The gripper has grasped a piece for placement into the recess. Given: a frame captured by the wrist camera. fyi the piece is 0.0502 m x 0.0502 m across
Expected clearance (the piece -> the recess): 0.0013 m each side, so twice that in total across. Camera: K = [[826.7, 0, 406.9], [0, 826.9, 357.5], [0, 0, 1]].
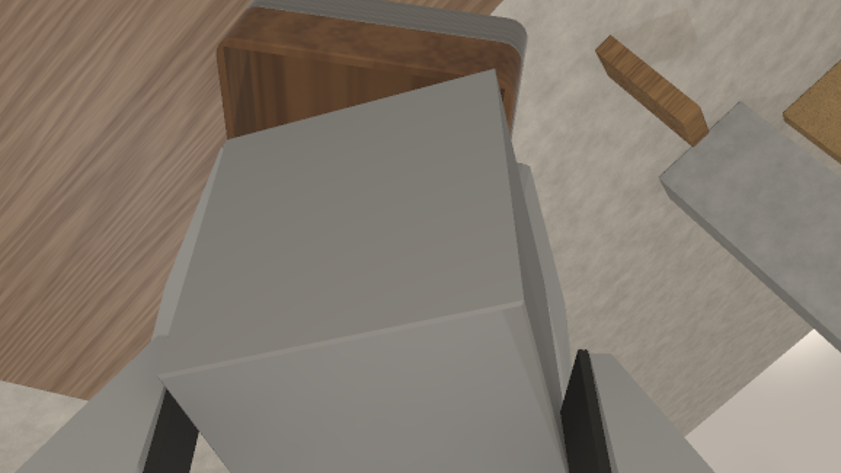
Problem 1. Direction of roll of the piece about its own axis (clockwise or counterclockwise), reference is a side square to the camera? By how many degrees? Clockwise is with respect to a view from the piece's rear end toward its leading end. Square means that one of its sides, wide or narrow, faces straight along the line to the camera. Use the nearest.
counterclockwise, 19°

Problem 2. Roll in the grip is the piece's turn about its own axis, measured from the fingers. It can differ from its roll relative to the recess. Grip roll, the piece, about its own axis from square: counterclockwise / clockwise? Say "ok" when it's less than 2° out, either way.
counterclockwise

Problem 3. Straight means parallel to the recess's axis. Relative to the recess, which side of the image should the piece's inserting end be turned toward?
Right

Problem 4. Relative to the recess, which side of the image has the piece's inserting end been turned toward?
Left

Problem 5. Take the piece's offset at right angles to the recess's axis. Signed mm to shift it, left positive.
9 mm

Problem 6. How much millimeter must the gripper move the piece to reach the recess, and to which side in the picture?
9 mm to the left

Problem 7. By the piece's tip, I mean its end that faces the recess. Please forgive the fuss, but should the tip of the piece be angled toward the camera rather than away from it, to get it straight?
Yes

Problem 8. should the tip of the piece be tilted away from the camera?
no

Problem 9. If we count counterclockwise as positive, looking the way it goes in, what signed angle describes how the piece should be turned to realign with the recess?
-19°

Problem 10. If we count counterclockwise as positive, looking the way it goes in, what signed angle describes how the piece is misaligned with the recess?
19°
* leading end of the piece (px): [397, 215]
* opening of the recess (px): [360, 186]
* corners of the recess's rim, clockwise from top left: [223, 46], [505, 88], [473, 302], [249, 262]
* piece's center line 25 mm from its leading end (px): [394, 300]
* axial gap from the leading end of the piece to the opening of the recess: 7 mm
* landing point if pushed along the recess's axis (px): [404, 193]
